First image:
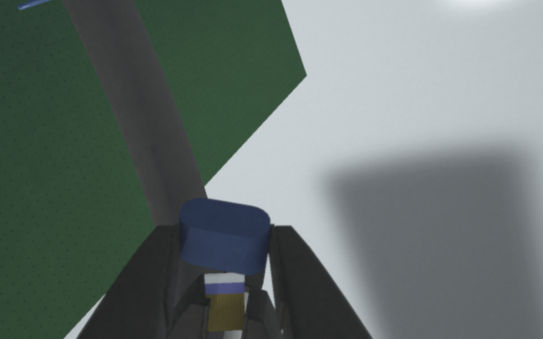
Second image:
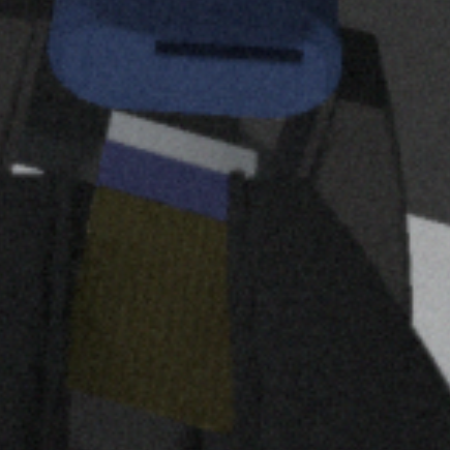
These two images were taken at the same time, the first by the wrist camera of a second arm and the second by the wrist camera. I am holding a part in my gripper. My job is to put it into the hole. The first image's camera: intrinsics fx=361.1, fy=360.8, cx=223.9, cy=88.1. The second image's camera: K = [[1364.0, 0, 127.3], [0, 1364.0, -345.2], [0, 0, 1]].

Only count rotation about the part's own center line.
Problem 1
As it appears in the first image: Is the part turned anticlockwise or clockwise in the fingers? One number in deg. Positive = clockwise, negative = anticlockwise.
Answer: -14
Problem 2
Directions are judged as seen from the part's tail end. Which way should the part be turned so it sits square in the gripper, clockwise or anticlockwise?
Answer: Anticlockwise
